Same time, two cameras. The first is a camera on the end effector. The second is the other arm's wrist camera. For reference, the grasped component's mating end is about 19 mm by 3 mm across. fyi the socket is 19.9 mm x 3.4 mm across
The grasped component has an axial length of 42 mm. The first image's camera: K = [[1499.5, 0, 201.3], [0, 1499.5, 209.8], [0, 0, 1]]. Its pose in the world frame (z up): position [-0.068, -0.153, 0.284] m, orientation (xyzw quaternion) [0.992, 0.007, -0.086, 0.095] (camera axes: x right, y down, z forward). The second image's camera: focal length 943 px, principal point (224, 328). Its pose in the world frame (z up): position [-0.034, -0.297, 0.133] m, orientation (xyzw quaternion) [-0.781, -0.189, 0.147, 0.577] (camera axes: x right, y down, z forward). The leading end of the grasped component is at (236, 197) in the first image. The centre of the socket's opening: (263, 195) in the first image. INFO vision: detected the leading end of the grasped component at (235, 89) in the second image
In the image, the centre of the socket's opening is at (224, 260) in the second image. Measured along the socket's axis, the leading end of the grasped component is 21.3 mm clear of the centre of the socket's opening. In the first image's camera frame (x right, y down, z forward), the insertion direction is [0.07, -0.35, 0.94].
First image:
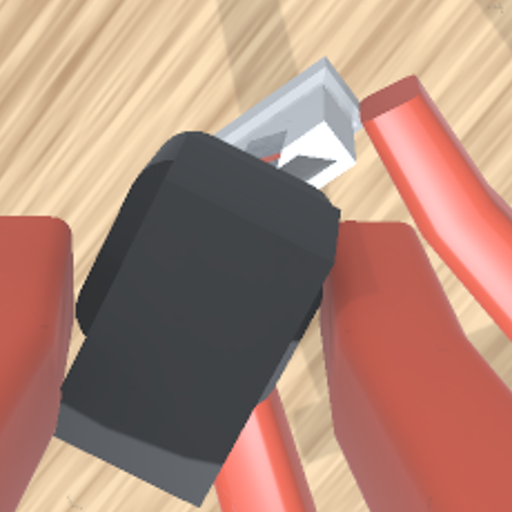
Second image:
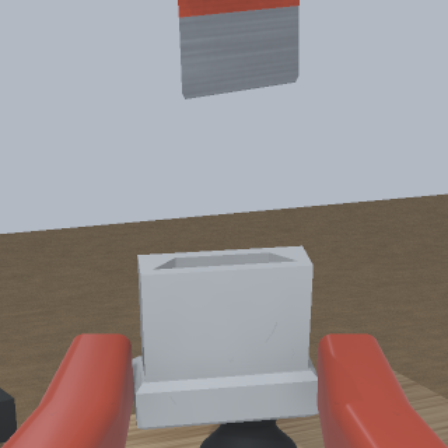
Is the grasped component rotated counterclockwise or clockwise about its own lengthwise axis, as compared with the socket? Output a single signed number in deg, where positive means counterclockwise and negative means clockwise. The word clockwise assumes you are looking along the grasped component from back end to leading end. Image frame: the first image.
27

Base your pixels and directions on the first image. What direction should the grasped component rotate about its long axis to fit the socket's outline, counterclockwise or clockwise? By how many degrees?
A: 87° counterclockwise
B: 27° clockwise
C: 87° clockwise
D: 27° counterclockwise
B

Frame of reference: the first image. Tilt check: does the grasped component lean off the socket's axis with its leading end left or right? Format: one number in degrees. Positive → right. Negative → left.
4

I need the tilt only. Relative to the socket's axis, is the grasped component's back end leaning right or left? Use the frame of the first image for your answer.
left

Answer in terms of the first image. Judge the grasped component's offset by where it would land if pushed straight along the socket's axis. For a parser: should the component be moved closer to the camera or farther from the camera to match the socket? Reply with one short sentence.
It should be moved farther from the camera.

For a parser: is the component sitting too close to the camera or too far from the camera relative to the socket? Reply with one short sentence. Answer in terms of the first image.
It is too close to the camera.

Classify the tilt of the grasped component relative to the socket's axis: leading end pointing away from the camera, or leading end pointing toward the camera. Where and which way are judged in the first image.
away

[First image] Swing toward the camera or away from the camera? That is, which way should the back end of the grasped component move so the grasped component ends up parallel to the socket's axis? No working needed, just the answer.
away
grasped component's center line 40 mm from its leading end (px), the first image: (186, 338)
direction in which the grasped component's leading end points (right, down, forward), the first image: [0.13, -0.30, 0.95]
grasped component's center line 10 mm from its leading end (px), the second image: (234, 9)
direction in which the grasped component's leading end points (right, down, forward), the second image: [0.02, 0.91, 0.41]
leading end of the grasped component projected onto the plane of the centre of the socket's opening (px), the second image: (234, 238)
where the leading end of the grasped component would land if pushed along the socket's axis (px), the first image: (244, 137)

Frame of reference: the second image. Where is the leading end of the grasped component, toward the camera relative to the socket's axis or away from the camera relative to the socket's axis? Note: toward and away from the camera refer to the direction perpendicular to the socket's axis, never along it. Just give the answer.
away
